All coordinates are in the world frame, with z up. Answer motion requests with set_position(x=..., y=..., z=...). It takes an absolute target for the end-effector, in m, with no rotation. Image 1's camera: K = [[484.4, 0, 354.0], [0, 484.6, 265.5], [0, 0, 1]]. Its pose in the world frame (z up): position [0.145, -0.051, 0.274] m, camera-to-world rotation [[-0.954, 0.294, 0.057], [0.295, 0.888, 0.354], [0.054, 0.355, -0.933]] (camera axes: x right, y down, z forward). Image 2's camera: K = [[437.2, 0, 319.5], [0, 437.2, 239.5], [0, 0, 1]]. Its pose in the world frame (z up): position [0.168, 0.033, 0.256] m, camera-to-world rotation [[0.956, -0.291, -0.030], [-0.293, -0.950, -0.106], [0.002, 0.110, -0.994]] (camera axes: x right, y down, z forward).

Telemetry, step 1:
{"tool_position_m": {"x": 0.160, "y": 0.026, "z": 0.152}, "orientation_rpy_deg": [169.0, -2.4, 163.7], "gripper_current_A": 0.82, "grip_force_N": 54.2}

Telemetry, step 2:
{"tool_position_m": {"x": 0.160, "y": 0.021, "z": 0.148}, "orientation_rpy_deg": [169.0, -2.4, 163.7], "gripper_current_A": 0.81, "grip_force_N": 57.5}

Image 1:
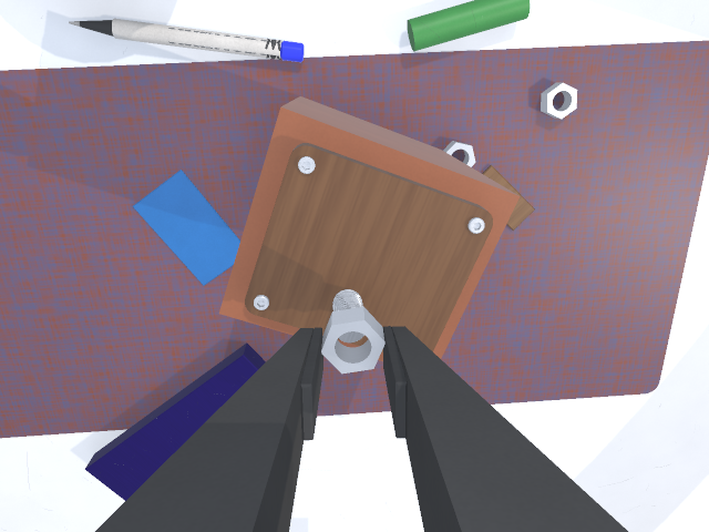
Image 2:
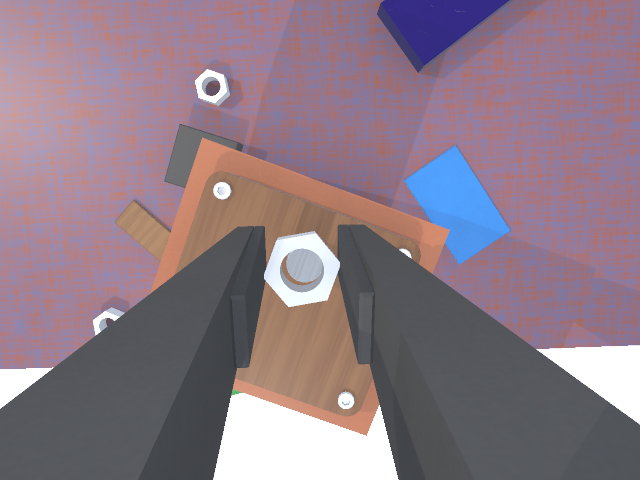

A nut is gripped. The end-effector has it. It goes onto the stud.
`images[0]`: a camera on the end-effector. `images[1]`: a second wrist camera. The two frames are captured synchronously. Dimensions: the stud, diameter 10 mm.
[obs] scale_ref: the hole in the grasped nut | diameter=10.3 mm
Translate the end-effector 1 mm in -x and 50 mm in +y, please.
set_position(x=0.159, y=0.071, z=0.148)
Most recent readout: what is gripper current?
0.81 A
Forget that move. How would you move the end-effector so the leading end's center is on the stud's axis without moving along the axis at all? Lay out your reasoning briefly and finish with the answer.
Now at {"x": 0.160, "y": 0.021, "z": 0.148}
Move by {"x": 0.001, "y": 0.000, "z": 0.000}
x: 0.160 + 0.001 = 0.161
y: 0.021 + 0.000 = 0.021
z: 0.148 + 0.000 = 0.148
Final answer: set_position(x=0.161, y=0.021, z=0.148)
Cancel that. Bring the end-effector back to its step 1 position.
set_position(x=0.160, y=0.026, z=0.152)
